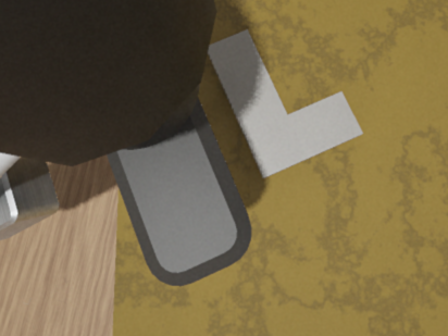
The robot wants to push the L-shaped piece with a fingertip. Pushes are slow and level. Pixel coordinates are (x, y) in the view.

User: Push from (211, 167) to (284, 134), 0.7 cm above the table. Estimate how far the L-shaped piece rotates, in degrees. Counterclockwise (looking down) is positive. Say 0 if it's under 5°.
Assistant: 21

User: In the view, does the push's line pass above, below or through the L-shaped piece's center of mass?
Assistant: Below it

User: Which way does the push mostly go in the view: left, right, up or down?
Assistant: right
